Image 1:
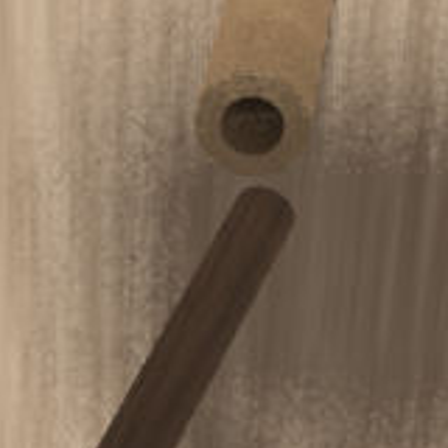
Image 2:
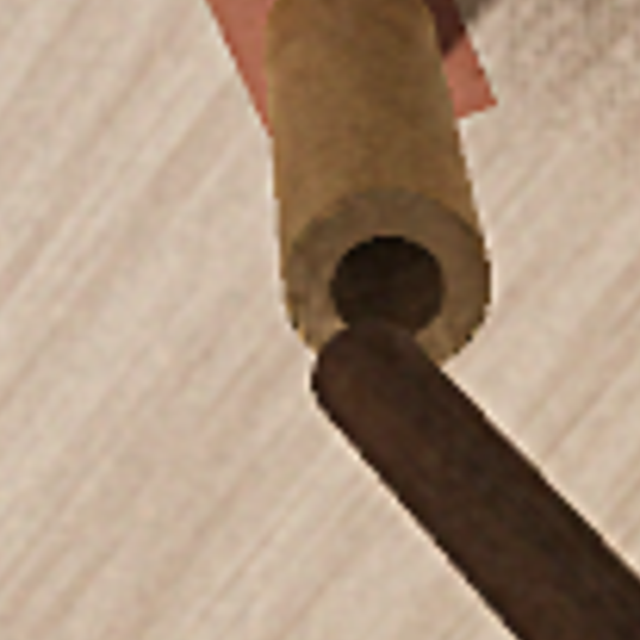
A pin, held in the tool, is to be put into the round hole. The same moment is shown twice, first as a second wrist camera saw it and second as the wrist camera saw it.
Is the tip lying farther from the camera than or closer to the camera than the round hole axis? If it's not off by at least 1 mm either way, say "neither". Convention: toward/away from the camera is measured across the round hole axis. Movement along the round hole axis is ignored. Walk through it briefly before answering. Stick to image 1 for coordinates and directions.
Image 1: tip at (267, 208), round hole at (252, 126)
Image 2: tip at (362, 369), round hole at (388, 288)
Let g be the gap along the axis, d the offset away from image 1's camera, and s the offset to the right in image 1
s ≈ 3.1 mm
In image 1 it looks 7.5 mm out along the axis: 0.48 g + 0.88 d - 0.01 s = 7.5
In image 2 it looks 4.1 mm out along the axis: 0.41 g - 0.6 d - 0.69 s = 4.1
Solving: g = 15.4 mm, d = 0.1 mm
=> neither
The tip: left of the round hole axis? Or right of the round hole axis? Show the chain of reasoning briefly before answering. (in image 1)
Tip at (267, 208), round hole at (252, 126)
Gap along the axis ≈ 15.5 mm
Pushed straight in, it lands at (281, 131)
Its miss has a component of 29.6 px right
Scale that way ≈ 9.44 px/mm
Offset = 29.6 / 9.44 = 3.1 mm
=> Right
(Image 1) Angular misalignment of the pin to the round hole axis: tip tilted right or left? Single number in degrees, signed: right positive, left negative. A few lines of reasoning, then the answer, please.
Tip at (267, 208)
30 mm back along its center line: (154, 414)
If it were straight, that would be at (234, 384)
The difference has a component of 73.4 px left
At about 11.08 px/mm, that's 73.4 / 11.08 = 6.6 mm
Its back end leans asin(6.6 / 30) = 13° that way, so its tip points right
=> 13
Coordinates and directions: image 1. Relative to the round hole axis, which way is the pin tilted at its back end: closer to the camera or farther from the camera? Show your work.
Tip at (267, 208)
30 mm back along its center line: (154, 414)
If it were straight, that would be at (234, 384)
The difference has a component of 54.3 px farther from the camera
At about 8.94 px/mm, that's 54.3 / 8.94 = 6.1 mm
Its back end leans asin(6.1 / 30) = 12° that way, so its tip points closer to the camera
=> Farther
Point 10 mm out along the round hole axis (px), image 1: (242, 174)
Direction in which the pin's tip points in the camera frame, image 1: [0.40, -0.75, 0.52]
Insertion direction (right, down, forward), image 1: [0.18, -0.69, 0.71]
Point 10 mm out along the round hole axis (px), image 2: (399, 360)
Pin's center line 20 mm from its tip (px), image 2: (506, 529)
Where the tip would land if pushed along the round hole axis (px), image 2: (348, 256)
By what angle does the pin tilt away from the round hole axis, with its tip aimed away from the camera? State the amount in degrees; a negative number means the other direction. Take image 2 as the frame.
-2
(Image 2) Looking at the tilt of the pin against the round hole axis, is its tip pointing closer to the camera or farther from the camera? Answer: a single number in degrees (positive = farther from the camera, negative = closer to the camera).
-2
